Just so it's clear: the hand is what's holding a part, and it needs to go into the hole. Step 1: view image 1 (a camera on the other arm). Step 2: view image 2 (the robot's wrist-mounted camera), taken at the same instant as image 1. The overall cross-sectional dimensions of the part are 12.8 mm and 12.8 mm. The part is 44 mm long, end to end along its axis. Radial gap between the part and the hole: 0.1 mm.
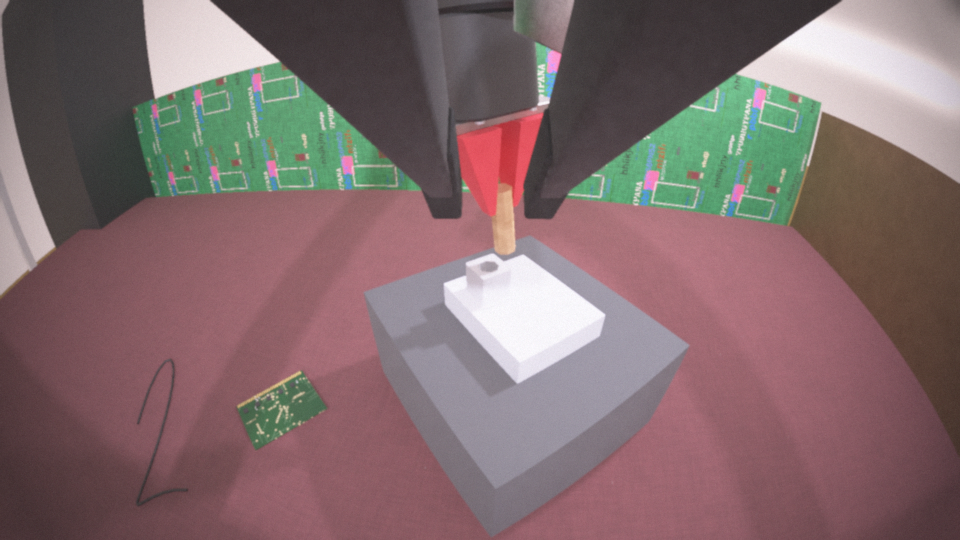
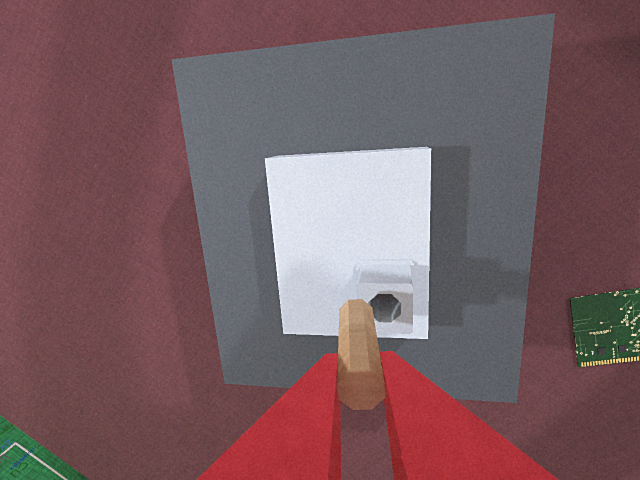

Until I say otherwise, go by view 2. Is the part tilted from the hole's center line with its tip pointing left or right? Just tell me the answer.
Left
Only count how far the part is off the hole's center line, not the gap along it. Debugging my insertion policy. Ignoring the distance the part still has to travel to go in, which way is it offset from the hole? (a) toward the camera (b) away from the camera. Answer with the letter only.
a
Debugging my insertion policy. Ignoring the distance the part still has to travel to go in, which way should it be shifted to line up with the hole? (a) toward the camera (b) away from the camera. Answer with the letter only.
b
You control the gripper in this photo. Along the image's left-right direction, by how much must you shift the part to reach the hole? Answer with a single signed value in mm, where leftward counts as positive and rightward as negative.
-11 mm
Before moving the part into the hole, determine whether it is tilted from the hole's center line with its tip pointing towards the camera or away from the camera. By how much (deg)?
1° away
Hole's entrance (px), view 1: [488, 266]
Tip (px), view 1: [505, 248]
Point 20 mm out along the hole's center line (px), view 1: [488, 239]
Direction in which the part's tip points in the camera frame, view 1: [0.10, 0.79, 0.61]
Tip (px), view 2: [356, 314]
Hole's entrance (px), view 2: [384, 308]
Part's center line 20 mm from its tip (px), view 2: [358, 342]
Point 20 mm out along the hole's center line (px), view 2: [384, 333]
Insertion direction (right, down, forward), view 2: [0.18, -0.28, 0.94]
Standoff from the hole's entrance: 11 mm
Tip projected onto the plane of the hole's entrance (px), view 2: [358, 301]
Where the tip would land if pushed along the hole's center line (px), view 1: [504, 263]
